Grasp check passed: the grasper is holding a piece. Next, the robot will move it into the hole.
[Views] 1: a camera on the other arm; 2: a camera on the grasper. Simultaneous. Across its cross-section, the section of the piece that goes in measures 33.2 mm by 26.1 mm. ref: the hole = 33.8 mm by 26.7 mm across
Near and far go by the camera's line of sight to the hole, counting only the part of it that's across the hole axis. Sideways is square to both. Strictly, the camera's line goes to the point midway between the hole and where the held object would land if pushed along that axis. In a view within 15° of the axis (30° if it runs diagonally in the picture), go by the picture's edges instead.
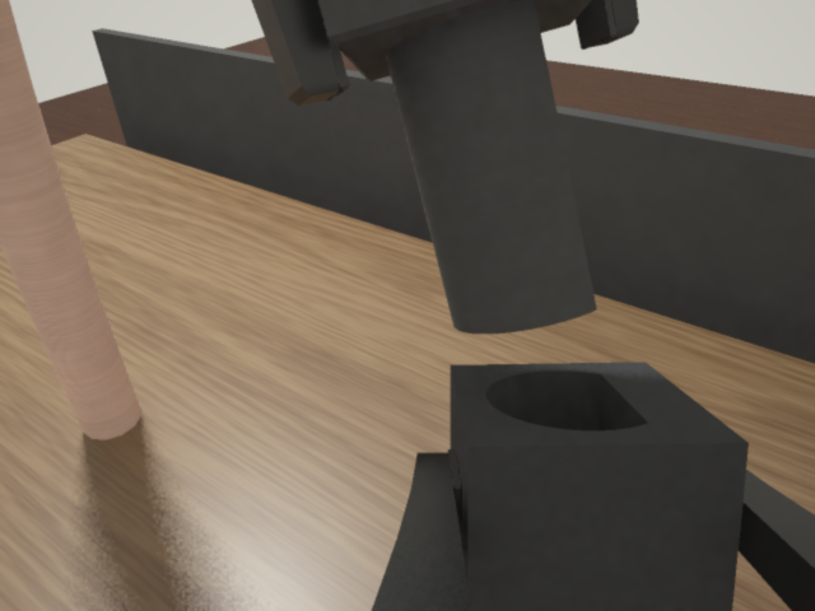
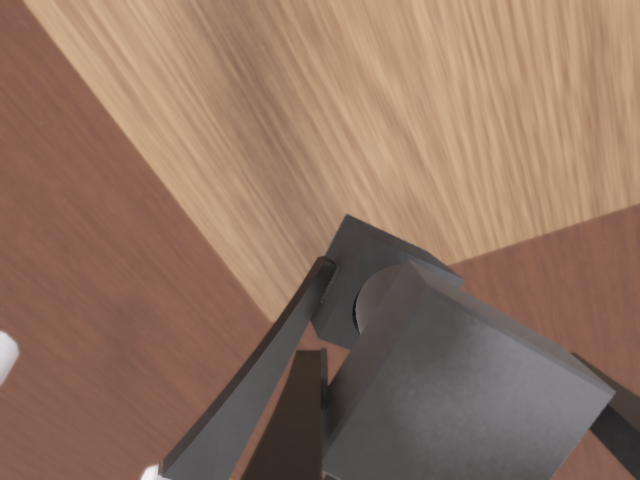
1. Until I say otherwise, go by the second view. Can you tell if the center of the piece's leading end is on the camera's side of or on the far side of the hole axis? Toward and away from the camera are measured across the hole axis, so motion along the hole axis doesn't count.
camera's side
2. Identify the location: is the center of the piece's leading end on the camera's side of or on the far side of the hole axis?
camera's side
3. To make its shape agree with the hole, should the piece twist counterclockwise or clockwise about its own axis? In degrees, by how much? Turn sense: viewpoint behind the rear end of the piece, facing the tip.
counterclockwise, 3 degrees
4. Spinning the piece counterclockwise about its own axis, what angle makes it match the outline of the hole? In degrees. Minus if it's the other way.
+3
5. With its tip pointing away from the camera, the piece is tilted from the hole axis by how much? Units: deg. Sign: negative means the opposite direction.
+12
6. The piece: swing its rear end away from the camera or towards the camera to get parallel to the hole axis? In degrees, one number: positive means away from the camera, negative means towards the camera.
+12
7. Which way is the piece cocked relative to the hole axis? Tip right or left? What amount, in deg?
right, 5 degrees
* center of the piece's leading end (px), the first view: (533, 305)
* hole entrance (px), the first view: (572, 396)
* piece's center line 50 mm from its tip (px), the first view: (476, 49)
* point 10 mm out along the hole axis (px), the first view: (574, 347)
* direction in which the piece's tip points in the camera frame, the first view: [0.25, 0.95, 0.19]
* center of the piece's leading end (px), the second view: (401, 309)
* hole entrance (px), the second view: (392, 308)
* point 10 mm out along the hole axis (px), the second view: (402, 320)
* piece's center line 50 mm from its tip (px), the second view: (433, 373)
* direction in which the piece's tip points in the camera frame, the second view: [-0.01, -0.20, 0.98]
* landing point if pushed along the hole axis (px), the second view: (385, 290)
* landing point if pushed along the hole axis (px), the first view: (531, 387)
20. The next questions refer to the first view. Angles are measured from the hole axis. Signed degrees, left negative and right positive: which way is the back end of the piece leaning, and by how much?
-13°
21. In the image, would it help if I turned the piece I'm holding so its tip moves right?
No
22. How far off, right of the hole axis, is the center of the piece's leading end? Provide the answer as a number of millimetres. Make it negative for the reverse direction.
-8.0
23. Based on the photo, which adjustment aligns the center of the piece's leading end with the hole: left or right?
right
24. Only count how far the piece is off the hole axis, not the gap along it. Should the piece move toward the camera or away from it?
toward
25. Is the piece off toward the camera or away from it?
away
